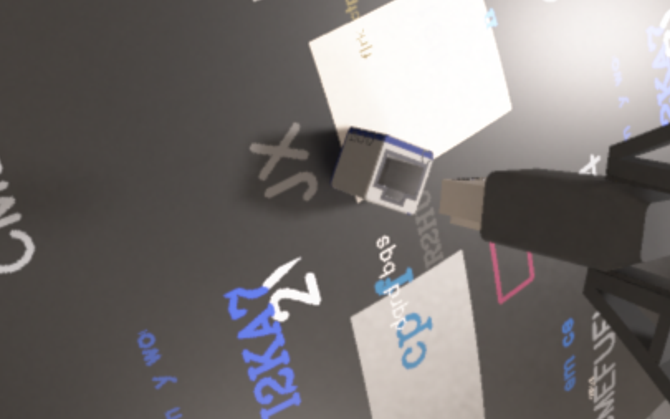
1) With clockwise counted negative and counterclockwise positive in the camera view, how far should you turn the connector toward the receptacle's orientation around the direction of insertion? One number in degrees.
-16°
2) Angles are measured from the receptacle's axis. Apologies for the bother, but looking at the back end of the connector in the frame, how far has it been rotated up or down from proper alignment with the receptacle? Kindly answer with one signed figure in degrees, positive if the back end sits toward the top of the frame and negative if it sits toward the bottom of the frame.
+4°
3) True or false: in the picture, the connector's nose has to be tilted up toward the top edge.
True
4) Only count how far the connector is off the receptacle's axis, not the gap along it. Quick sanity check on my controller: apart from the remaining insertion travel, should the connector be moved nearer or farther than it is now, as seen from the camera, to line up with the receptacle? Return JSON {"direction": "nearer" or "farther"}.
{"direction": "farther"}
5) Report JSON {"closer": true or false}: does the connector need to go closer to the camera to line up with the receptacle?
{"closer": false}
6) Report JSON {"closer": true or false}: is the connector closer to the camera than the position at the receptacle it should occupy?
{"closer": true}
